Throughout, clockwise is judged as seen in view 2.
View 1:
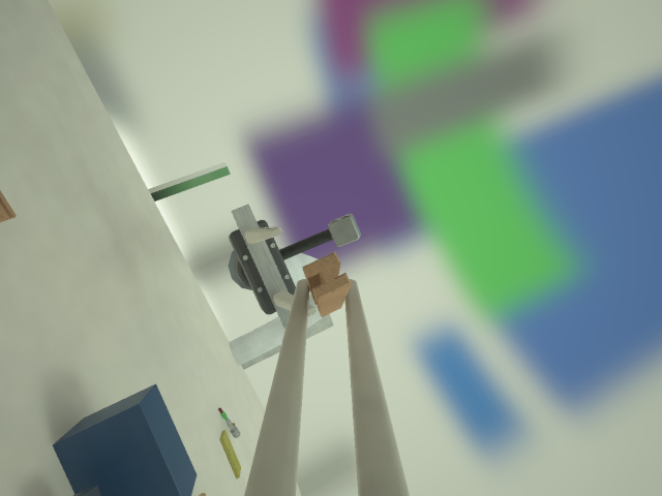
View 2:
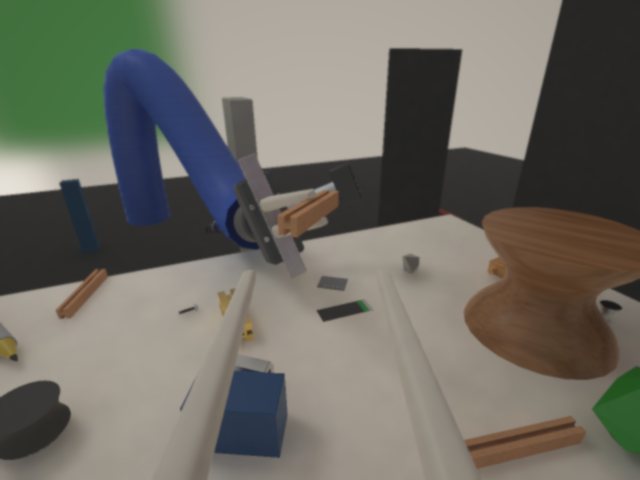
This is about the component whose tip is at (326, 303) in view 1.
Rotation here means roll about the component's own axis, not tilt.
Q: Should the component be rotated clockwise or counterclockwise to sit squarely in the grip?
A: counterclockwise
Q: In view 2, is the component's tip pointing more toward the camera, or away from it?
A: toward
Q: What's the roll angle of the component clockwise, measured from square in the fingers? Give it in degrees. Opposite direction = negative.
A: 26
